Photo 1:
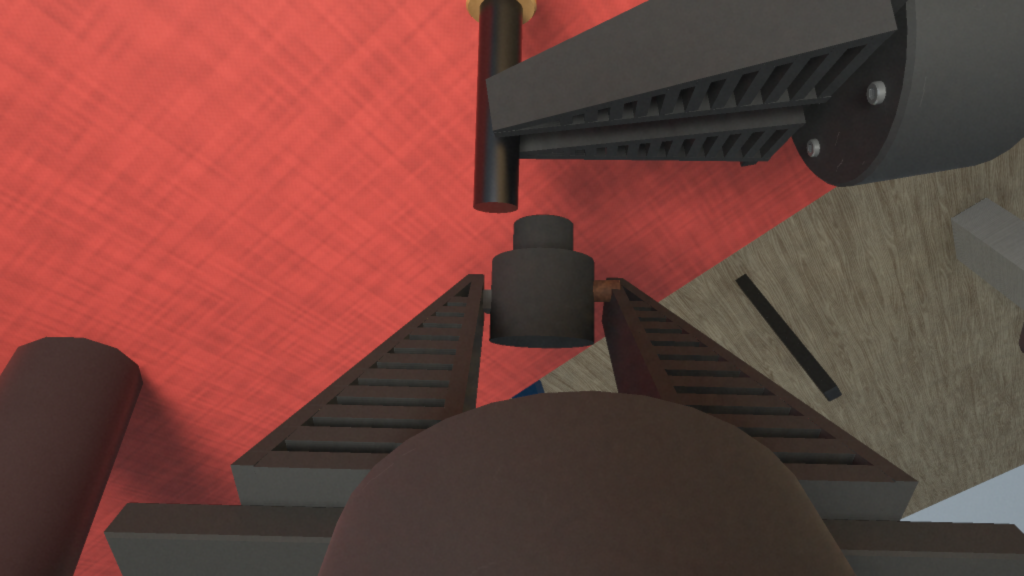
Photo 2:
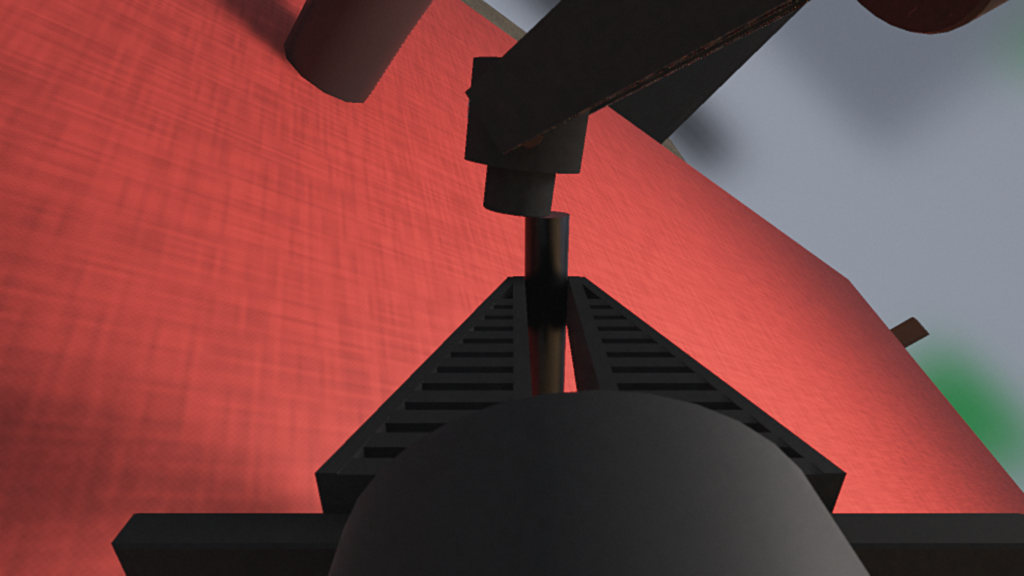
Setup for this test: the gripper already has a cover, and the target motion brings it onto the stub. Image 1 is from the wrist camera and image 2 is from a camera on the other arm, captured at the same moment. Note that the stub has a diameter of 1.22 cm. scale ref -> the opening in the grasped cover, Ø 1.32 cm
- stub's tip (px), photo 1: (495, 207)
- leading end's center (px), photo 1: (543, 224)
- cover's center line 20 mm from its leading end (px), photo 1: (542, 293)
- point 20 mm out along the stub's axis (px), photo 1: (493, 281)
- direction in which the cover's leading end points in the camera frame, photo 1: [0.03, -0.98, 0.22]
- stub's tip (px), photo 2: (547, 214)
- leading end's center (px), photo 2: (516, 210)
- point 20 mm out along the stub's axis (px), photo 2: (548, 137)
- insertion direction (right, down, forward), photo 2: [0.00, 0.96, 0.28]
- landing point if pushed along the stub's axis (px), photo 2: (516, 221)
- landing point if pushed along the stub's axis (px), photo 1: (543, 214)

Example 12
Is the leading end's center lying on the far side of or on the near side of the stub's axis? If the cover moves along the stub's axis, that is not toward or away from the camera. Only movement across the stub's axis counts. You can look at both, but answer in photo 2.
near side

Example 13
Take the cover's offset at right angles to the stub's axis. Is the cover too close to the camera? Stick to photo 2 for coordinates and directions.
Yes.

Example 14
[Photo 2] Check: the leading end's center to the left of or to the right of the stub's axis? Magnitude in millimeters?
left, 7.9 mm

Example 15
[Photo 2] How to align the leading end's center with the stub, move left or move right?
right

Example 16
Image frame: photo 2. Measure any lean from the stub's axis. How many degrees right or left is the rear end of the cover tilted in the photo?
7° right.

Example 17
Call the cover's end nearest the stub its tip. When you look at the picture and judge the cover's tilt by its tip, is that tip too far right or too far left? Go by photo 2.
The tip is too far left.

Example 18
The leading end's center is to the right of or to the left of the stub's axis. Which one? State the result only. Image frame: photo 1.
right

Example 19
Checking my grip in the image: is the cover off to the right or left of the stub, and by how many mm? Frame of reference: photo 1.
Right, 13.3 mm
